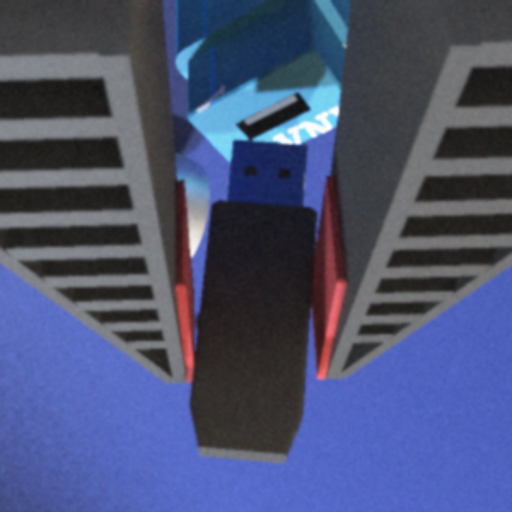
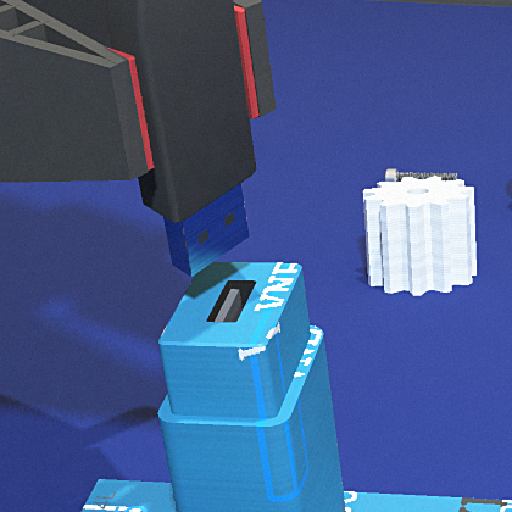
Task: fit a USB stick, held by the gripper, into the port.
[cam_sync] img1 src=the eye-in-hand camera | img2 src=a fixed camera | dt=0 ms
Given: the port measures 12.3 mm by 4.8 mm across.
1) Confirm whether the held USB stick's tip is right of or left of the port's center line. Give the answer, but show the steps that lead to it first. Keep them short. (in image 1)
Tip at [269, 148], port at [273, 116]
Gap along the axis ≈ 8.6 mm
Pushed straight in, it lands at [267, 109]
Its miss has a component of 5.3 px left
Scale that way ≈ 6.02 px/mm
Offset = 5.3 / 6.02 = 0.9 mm
=> left
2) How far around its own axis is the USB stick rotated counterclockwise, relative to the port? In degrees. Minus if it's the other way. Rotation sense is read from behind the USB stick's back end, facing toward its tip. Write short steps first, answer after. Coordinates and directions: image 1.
Across its tip, its midline runs from [232, 146] to [307, 151]
Matched to the port, that would run from [238, 158] to [302, 139]
So it's rolled about 33° clockwise
=> -33
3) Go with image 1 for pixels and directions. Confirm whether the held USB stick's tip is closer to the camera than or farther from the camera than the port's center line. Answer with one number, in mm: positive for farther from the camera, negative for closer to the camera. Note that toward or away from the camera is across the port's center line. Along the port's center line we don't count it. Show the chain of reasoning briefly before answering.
Image 1: tip at [269, 148], port at [273, 116]
Image 2: tip at [211, 251], port at [231, 300]
Let g be the gap along the axis, d the offset away from image 1's camera, and s the offset to the right in image 1
s ≈ -0.9 mm
In image 1 it looks 4.8 mm out along the axis: 0.71 g + 0.7 d = 4.8
In image 2 it looks 7.8 mm out along the axis: 0.87 g - 0.37 d + 0.34 s = 7.8
Solving: g = 8.5 mm, d = -1.8 mm
=> -1.8
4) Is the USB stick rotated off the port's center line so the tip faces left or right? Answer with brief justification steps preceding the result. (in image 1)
Tip at [269, 148]
50 mm back along its center line: [242, 451]
If it were straight, that would be at [288, 435]
The difference has a component of 48.4 px left
At about 7.18 px/mm, that's 48.4 / 7.18 = 6.7 mm
Its back end leans asin(6.7 / 50) = 8° that way, so its tip points right
=> right
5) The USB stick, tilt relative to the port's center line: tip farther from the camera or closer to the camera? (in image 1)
closer
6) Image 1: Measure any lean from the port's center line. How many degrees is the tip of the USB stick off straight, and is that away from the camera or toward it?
8°, toward the camera
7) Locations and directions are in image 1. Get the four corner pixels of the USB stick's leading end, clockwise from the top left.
[232, 137], [308, 143], [306, 159], [232, 154]
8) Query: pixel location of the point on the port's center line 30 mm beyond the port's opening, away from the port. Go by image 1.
[283, 266]
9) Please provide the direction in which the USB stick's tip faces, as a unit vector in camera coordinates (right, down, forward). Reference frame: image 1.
[0.09, -0.96, 0.27]
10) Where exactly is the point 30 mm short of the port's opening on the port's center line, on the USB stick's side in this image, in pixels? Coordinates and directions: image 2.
[203, 121]
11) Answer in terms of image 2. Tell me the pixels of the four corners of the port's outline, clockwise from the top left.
[227, 280], [257, 280], [236, 322], [205, 321]
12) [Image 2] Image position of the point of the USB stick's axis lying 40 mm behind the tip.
[173, 24]
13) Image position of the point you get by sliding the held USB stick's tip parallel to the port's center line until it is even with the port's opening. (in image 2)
[219, 300]
